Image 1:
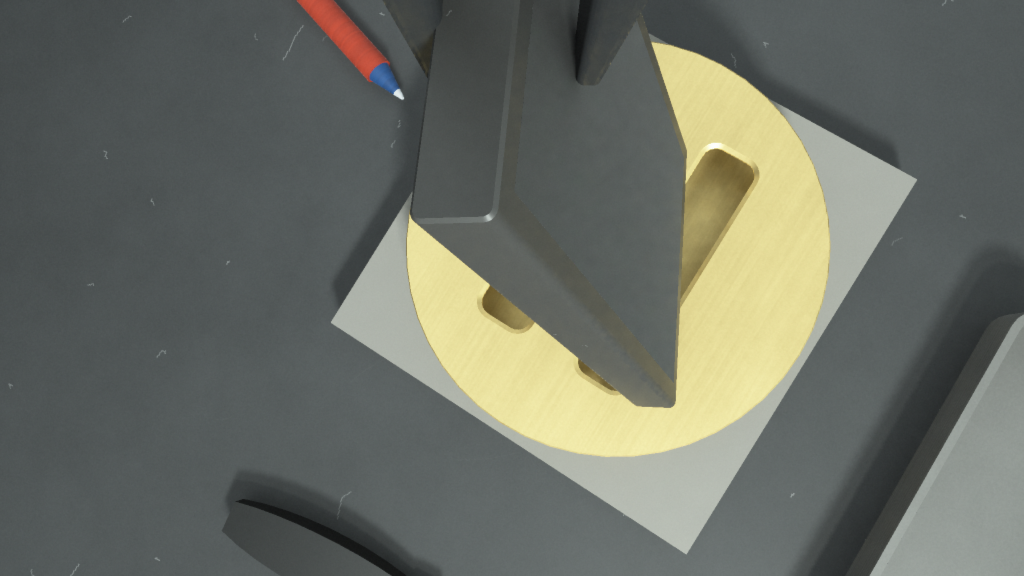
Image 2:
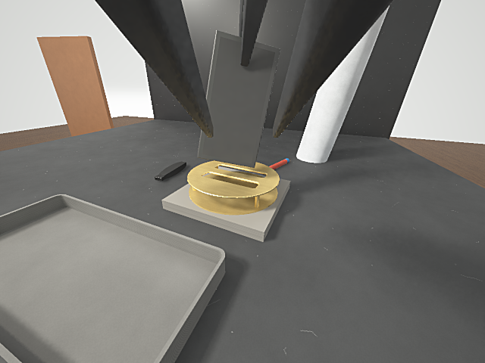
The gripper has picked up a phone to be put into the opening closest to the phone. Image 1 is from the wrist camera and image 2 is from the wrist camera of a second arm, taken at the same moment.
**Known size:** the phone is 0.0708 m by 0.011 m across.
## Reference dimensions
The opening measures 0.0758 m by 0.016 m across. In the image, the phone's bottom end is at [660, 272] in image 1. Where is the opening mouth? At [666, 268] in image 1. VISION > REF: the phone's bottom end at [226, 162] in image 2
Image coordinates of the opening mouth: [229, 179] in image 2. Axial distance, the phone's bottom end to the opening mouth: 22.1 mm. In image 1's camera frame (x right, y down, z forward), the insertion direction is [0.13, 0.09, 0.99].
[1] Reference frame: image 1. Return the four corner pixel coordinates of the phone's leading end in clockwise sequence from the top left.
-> [648, 150], [685, 148], [673, 406], [634, 404]
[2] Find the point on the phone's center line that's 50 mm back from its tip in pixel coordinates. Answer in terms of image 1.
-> [621, 201]
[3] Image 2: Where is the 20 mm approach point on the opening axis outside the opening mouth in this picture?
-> [229, 164]
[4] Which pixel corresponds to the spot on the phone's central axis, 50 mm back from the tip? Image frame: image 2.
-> [234, 120]
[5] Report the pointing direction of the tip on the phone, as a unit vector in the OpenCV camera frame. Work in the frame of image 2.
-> [-0.20, 0.95, 0.22]
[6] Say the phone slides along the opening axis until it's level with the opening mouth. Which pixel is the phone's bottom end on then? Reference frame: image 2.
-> [226, 178]
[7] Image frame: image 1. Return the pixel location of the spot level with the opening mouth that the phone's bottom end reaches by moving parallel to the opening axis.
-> [658, 281]
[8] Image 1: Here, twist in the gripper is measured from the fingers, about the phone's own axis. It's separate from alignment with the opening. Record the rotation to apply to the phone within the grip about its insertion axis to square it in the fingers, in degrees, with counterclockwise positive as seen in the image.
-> +6°
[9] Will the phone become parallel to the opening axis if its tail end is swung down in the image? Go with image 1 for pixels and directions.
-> yes
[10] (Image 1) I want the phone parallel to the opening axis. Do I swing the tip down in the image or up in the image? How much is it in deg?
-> up, 11°
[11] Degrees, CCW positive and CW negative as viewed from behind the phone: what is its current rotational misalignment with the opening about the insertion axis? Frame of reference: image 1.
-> 29°
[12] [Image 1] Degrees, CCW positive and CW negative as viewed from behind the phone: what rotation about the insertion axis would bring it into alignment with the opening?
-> -29°
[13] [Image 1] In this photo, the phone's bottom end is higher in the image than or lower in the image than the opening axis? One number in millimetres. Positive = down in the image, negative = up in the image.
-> 4
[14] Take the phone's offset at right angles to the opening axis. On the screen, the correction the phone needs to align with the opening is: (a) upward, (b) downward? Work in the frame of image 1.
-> (a) upward
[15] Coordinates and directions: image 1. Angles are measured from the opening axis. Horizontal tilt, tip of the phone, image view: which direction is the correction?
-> Left
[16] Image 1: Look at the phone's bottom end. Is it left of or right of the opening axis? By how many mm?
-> left, 2 mm
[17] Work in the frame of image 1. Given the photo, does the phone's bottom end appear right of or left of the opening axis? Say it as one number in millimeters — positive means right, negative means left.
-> -2
